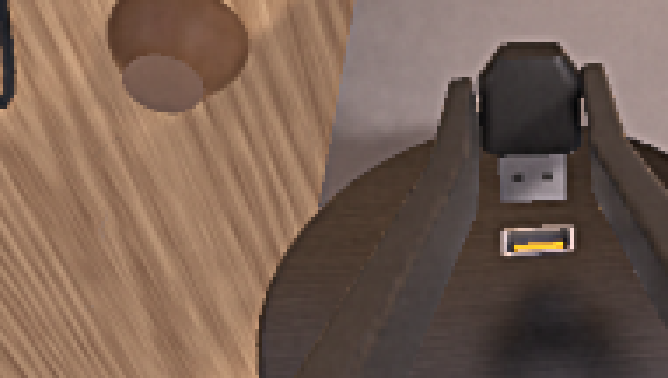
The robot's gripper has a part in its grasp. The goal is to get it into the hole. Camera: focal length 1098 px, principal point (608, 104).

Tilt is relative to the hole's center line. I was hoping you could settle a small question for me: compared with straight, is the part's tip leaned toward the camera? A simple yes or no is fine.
Yes
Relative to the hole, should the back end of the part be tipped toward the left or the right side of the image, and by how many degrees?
Toward the left side, 4 degrees
